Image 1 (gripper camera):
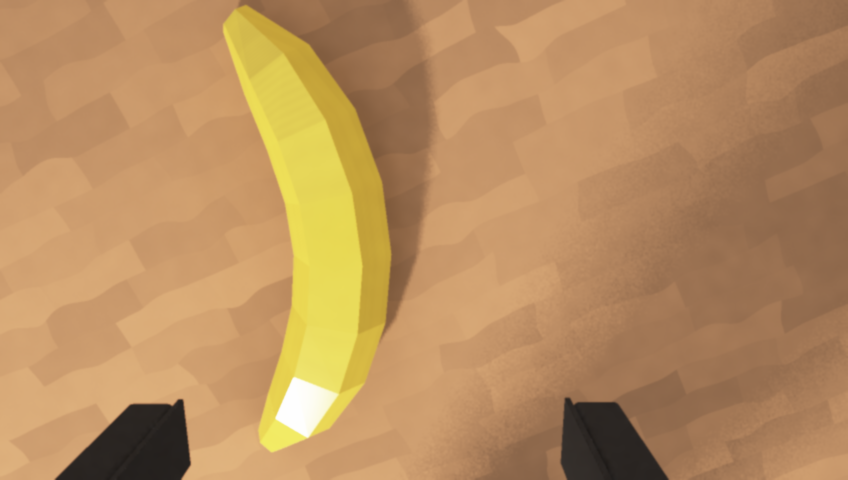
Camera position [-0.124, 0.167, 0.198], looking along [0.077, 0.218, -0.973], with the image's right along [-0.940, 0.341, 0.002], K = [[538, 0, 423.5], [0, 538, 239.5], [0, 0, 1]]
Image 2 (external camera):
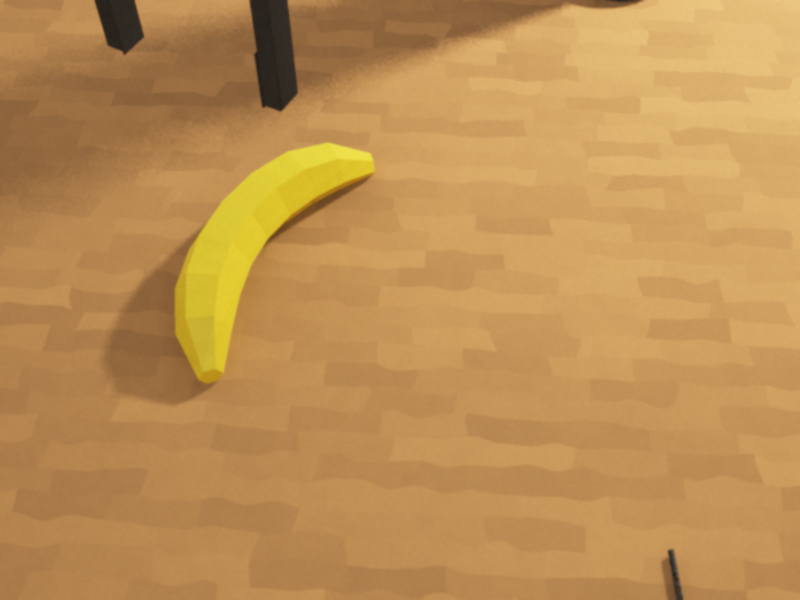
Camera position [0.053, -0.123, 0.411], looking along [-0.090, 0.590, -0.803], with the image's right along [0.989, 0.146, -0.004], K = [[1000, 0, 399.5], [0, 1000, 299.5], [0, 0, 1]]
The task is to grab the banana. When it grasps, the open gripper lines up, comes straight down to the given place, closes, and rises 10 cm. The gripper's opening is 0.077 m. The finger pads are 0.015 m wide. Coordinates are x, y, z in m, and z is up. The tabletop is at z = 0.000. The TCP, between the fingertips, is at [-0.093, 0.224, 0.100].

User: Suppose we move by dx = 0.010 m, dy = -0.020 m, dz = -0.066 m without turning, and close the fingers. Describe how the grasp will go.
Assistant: The fingers miss it, and close on air.
